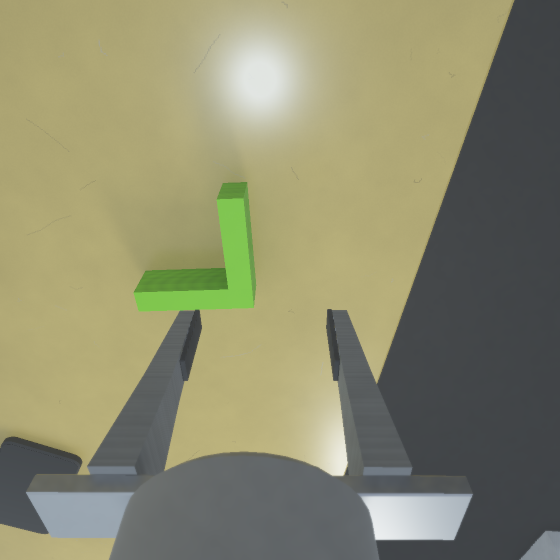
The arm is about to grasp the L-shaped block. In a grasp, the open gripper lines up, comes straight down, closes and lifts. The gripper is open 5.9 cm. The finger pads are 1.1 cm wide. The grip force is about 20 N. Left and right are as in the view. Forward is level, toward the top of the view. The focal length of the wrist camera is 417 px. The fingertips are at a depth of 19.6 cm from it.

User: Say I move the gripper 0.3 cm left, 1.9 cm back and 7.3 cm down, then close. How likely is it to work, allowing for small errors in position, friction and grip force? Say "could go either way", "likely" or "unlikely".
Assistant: could go either way

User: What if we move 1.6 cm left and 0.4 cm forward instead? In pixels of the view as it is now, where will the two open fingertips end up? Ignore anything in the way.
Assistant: (165, 311) and (291, 311)

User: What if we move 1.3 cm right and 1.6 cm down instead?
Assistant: (232, 299) and (350, 299)

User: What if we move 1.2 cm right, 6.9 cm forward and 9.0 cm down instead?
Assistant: (237, 125) and (341, 124)

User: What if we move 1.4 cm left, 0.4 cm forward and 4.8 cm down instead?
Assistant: (189, 261) and (294, 261)
